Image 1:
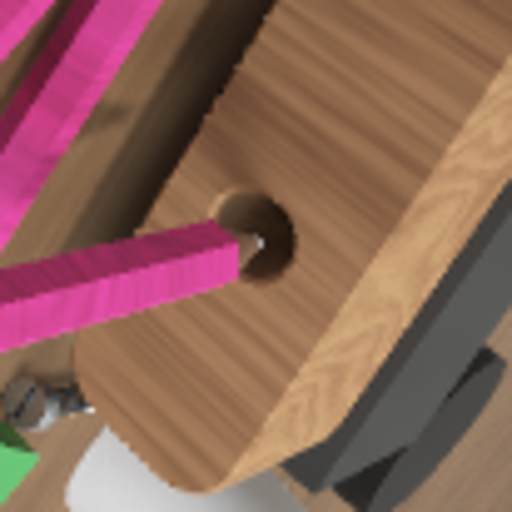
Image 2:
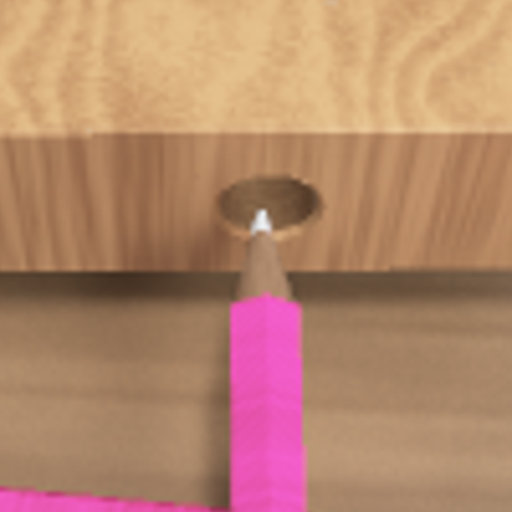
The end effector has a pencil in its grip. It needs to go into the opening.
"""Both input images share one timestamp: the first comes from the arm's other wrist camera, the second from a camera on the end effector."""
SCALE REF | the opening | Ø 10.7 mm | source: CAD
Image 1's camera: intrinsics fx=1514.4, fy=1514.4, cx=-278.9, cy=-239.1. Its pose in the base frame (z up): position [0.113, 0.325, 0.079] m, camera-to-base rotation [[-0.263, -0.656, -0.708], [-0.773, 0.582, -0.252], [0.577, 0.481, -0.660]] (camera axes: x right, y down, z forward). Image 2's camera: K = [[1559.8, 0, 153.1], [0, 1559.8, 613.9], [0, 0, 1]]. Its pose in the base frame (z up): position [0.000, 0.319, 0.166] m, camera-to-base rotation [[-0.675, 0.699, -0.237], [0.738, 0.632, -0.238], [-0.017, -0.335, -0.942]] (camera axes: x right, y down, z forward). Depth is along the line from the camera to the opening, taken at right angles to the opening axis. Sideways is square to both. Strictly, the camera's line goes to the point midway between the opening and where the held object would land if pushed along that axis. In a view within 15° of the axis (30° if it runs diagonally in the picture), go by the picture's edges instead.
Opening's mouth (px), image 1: (251, 234)
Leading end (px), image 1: (260, 241)
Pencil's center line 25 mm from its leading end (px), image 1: (157, 268)
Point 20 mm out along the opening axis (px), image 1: (170, 255)
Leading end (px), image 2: (261, 211)
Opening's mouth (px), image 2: (268, 209)
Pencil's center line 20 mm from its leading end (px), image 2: (265, 378)
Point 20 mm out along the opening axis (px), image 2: (272, 373)
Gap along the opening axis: 1.6 mm
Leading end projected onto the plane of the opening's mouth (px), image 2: (261, 199)
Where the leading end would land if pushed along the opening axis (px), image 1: (266, 239)
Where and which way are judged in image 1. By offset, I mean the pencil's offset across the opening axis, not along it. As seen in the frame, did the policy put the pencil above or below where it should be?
Below
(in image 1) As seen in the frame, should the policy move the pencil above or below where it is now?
Above
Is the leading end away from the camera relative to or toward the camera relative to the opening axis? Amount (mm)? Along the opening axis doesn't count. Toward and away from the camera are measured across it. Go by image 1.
1.7 mm toward
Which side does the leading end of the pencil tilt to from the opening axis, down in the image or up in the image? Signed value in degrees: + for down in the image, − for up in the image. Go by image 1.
0
